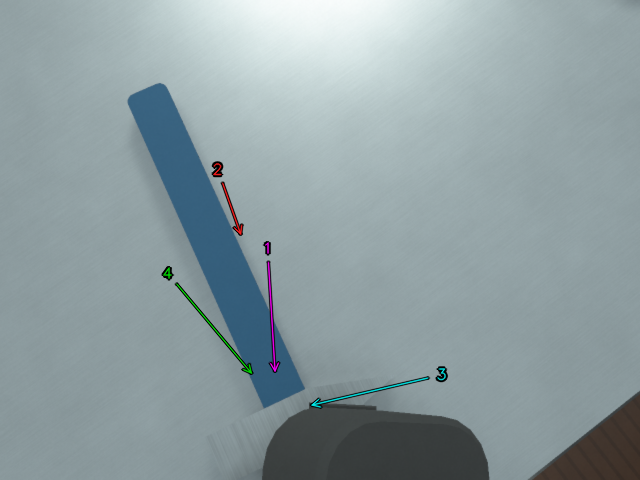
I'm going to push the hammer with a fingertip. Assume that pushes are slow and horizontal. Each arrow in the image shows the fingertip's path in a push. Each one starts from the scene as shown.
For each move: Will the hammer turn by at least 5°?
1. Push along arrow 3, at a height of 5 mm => Yes.
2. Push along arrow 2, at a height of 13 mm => No.
